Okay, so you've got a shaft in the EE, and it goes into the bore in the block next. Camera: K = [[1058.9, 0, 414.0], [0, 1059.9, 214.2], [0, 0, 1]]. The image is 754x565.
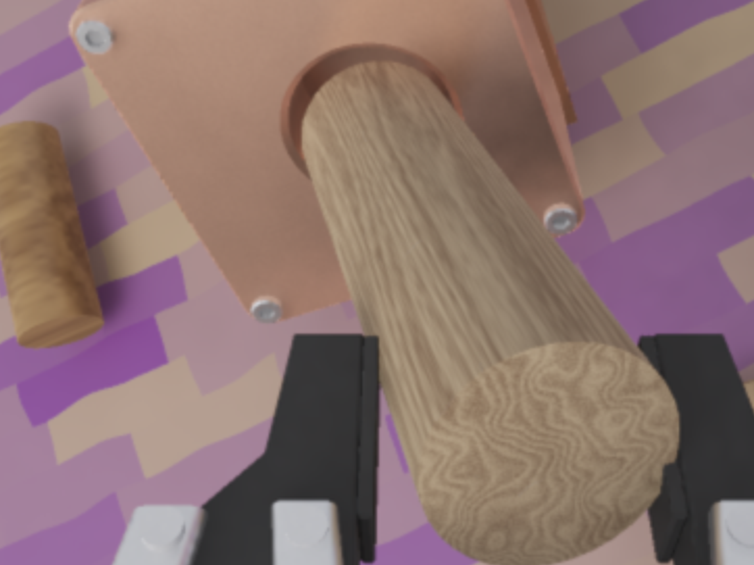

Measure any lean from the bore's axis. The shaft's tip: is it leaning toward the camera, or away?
away
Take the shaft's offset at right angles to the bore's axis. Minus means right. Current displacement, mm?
-1.3 mm
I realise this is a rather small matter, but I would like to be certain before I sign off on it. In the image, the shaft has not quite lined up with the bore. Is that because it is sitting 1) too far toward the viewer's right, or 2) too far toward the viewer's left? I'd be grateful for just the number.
1
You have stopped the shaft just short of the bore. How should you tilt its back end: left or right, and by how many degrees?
Left, 12°
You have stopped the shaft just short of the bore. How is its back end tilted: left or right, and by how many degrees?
Right, 12°
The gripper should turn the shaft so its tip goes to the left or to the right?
So the tip goes to the right.
